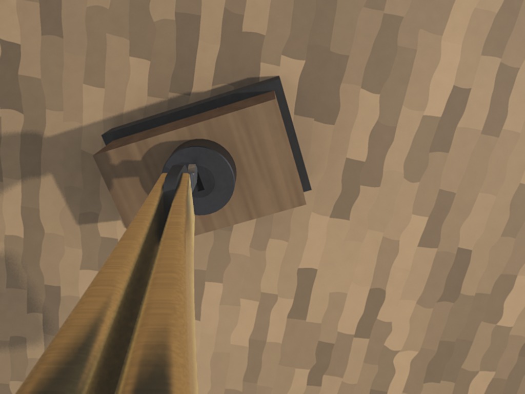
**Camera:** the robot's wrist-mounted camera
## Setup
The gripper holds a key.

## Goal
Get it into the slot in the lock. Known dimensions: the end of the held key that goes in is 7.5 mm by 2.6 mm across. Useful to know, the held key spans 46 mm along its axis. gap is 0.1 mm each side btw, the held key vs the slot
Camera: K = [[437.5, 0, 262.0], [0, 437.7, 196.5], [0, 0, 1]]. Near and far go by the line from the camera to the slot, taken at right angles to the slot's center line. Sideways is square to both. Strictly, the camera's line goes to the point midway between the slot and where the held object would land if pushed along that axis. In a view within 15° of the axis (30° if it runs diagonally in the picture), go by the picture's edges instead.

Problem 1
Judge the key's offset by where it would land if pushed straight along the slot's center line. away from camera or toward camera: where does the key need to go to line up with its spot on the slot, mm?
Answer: away from camera, 3.5 mm
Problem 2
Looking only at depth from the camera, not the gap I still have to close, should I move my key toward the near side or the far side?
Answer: Toward the far side.
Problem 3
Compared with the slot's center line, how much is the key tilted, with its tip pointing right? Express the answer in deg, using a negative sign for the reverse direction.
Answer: 0
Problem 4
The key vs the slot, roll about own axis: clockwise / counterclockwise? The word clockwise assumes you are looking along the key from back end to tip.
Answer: clockwise
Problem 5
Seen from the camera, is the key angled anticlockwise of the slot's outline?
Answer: No
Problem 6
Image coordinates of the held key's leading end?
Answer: [194, 170]
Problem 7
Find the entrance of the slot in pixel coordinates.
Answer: [197, 181]
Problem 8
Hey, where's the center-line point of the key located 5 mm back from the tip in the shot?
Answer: [192, 174]
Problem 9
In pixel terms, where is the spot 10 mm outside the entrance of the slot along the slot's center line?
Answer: [194, 190]
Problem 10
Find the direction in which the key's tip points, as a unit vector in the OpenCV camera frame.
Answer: [0.00, -0.36, 0.93]
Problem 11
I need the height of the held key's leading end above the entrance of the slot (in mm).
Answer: 0.2 mm
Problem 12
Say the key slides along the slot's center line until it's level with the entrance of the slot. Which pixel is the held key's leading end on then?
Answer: [194, 170]
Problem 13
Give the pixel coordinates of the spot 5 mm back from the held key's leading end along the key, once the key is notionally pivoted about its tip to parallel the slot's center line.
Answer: [192, 174]
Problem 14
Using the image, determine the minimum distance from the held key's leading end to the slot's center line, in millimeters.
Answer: 4.7 mm
